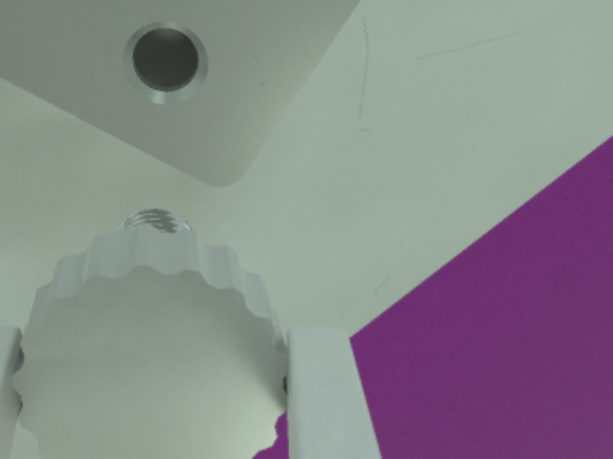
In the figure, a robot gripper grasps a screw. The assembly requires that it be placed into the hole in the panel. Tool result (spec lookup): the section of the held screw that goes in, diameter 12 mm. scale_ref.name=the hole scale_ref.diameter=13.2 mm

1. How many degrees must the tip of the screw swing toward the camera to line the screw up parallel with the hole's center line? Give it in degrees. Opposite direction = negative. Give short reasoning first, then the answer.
If it were straight, the screw would be seen about 31° from end-on
It's seen about 23° from end-on
Its tail end leans 31 - 23 = 8° toward the camera, so its tip points away from the camera
Answer: 8
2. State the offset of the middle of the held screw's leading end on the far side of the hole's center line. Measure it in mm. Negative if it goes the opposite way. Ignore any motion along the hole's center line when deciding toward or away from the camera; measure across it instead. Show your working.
Tip at (155, 245), hole at (165, 64)
Gap along the axis ≈ 69.6 mm
Pushed straight in, it lands at (169, 62)
Its miss has a component of 2.3 px toward the camera
Scale that way ≈ 4.88 px/mm
Offset = 2.3 / 4.88 = 0.5 mm
Answer: -0.5
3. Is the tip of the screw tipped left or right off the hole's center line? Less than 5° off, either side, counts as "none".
none
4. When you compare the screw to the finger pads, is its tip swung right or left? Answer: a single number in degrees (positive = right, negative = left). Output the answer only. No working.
-4
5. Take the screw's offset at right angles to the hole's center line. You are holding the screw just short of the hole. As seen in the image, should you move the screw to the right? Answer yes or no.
No
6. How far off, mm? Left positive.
-0.7 mm
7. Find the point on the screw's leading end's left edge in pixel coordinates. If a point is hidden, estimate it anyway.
(114, 241)
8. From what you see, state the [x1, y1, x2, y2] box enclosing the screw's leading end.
[114, 206, 196, 282]
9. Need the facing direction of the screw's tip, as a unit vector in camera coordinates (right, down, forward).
[-0.07, -0.47, 0.88]
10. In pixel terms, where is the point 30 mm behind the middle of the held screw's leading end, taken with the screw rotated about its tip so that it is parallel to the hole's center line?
(145, 381)
